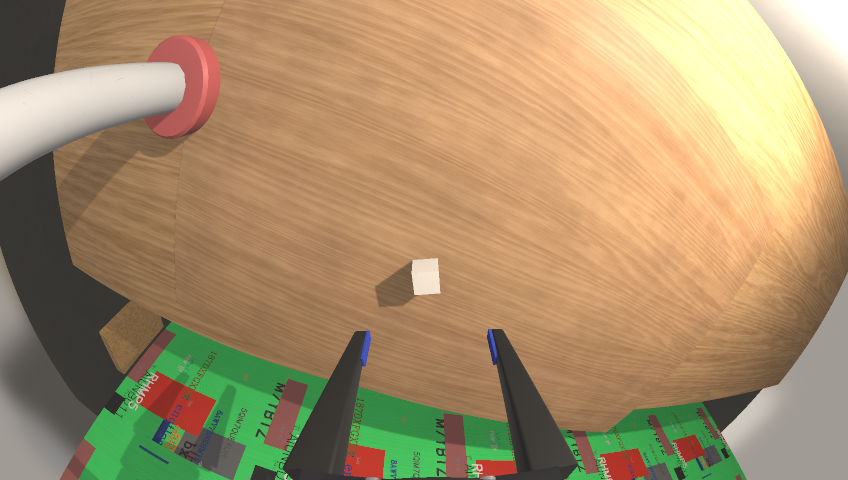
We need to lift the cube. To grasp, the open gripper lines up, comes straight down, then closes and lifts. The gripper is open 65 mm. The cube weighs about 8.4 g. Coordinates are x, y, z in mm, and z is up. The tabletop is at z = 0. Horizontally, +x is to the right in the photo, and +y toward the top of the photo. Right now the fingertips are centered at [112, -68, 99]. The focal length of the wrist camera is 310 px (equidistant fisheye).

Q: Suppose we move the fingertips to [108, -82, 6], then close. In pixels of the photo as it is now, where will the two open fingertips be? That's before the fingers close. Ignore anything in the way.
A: [384, 271] and [462, 270]

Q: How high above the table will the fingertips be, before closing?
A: 6 mm

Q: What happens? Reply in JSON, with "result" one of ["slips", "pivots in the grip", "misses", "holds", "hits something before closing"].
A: {"result": "holds"}

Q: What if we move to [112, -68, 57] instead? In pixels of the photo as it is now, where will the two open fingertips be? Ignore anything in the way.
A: [379, 292] and [477, 290]

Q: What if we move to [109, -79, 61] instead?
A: [376, 308] and [472, 307]

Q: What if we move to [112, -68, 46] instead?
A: [381, 283] and [474, 282]

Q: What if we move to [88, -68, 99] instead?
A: [330, 332] and [445, 333]

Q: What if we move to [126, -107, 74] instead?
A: [401, 352] and [494, 349]

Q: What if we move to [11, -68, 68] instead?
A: [242, 294] and [324, 298]

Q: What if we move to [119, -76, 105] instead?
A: [383, 352] and [500, 349]

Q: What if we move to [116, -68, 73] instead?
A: [382, 307] and [487, 305]
